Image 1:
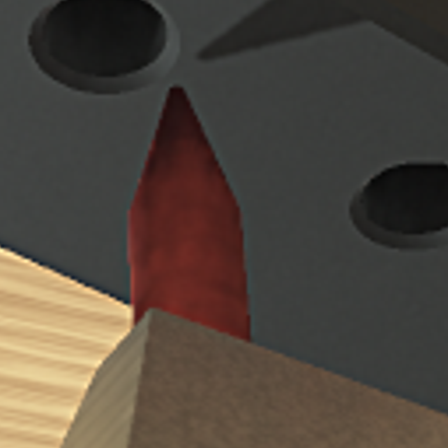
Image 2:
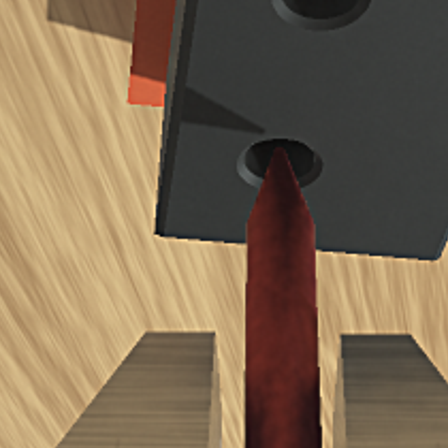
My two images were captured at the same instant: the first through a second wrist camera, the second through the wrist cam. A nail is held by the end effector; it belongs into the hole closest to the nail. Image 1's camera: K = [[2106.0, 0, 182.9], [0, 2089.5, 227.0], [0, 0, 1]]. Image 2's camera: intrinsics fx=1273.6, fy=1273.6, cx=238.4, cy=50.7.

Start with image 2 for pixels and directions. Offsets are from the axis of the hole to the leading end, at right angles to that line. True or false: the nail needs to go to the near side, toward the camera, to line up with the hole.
False

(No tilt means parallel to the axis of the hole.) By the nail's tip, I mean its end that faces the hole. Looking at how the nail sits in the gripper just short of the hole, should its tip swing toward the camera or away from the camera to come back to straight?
Its tip should swing 3° toward the camera.

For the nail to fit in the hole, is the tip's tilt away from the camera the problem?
Yes
